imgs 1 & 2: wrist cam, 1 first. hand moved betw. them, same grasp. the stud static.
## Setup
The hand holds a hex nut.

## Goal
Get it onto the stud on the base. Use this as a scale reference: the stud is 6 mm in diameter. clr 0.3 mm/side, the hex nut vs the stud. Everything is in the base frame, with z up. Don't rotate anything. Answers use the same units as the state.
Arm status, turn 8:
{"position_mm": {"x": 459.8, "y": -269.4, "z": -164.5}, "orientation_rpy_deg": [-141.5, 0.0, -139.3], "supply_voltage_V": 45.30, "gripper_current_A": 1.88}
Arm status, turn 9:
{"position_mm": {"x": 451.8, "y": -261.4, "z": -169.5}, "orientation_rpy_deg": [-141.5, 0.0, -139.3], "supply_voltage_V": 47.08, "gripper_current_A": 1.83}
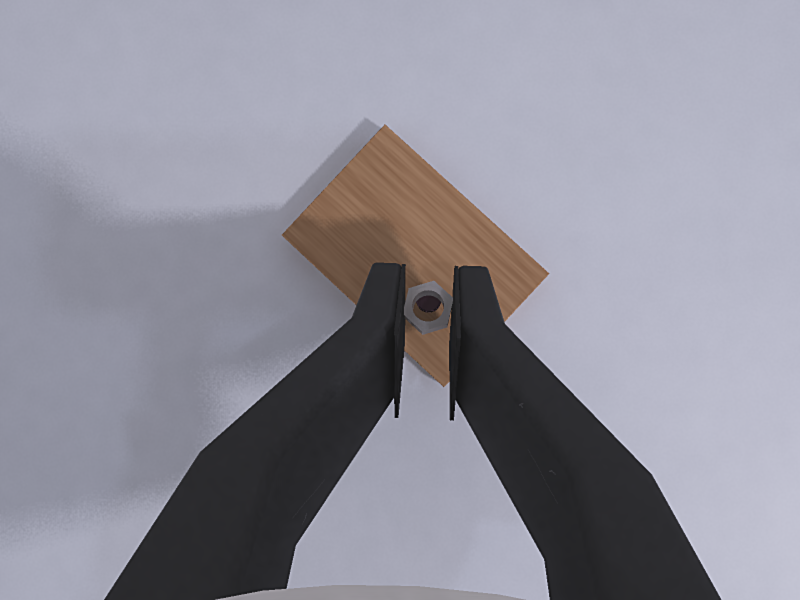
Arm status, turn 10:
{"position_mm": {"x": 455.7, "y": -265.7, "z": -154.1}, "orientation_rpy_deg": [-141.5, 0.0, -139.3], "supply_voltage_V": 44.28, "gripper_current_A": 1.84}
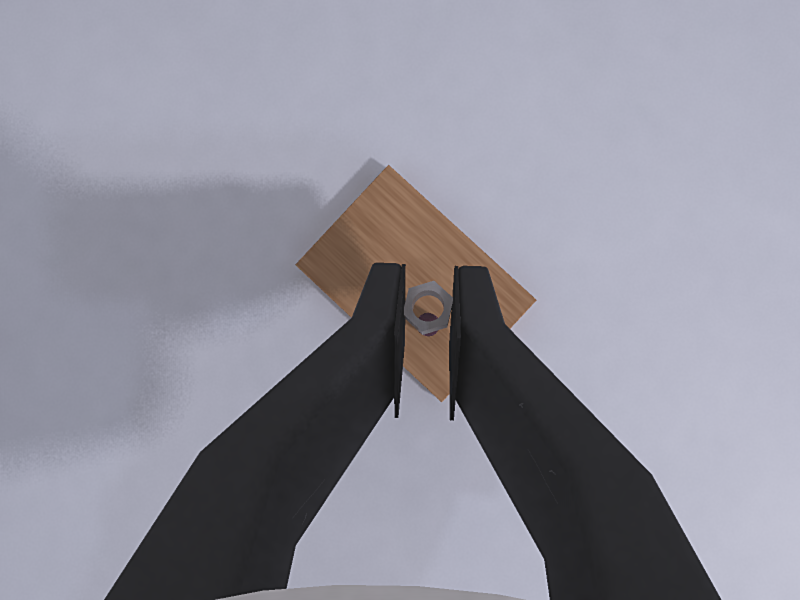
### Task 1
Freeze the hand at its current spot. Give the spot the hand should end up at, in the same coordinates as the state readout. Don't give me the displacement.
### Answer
{"x": 455.7, "y": -265.7, "z": -154.1}
